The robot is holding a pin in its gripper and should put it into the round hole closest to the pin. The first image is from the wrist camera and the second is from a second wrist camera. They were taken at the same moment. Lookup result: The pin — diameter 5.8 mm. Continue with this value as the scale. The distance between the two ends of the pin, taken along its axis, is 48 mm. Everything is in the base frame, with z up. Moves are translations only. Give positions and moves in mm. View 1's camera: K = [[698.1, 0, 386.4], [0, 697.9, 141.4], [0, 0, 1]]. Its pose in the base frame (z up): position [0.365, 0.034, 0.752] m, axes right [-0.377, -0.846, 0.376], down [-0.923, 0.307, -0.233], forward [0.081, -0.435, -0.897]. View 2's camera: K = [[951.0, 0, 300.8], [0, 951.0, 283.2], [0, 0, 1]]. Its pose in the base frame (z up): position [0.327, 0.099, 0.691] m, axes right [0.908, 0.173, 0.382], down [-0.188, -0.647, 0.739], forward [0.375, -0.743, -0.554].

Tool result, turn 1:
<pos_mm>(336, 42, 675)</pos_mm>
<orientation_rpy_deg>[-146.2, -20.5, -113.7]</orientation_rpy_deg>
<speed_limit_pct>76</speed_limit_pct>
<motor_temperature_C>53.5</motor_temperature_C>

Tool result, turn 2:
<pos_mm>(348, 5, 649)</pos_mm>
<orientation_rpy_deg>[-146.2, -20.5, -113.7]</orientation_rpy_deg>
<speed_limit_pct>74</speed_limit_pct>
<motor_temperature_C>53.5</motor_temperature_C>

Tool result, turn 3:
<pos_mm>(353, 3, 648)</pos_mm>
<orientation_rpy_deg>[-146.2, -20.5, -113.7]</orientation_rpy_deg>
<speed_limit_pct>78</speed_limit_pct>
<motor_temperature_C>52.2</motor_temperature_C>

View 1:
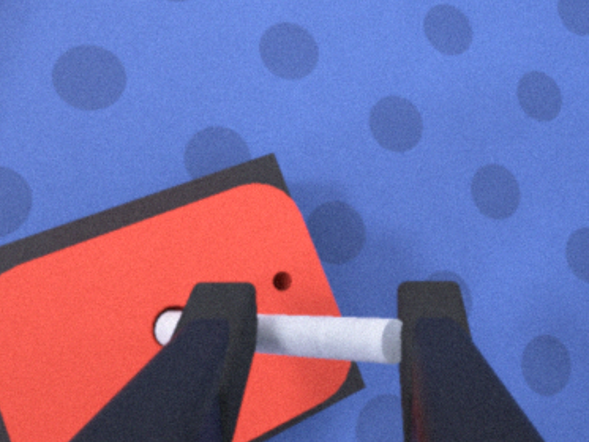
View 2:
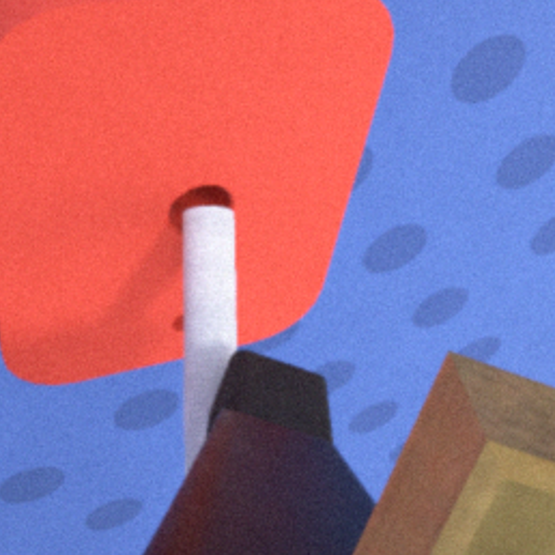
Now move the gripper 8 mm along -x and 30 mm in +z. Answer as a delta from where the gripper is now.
(-8, 0, 30)
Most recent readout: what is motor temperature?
52.2 C
